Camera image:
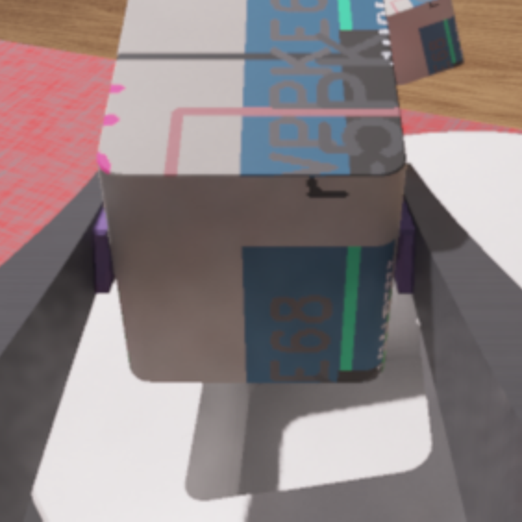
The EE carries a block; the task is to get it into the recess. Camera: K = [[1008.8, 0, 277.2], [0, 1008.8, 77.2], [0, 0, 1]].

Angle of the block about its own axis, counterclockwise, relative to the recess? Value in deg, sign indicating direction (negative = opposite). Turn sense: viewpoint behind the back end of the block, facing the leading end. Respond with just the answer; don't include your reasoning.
1
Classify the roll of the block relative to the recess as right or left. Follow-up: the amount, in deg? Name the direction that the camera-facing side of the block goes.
Right, 1°
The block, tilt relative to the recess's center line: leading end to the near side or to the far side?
Far side
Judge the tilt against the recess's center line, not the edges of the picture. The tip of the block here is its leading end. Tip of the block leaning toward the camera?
No
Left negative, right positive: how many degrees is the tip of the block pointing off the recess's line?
-12°
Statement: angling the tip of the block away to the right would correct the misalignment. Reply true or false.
true
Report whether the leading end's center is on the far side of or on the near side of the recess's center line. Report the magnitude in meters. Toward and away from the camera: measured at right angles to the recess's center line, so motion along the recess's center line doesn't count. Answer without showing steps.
Near side, 0.0018 m
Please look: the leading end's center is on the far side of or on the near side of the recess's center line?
Near side
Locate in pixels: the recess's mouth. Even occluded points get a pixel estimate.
[309, 366]
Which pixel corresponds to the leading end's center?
[258, 247]
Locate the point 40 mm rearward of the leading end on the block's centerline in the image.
[255, 59]
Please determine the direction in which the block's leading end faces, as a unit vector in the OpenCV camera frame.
[0.00, 0.78, 0.63]
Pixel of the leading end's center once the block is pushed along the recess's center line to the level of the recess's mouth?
[300, 375]
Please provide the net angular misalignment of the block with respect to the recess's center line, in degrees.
21°
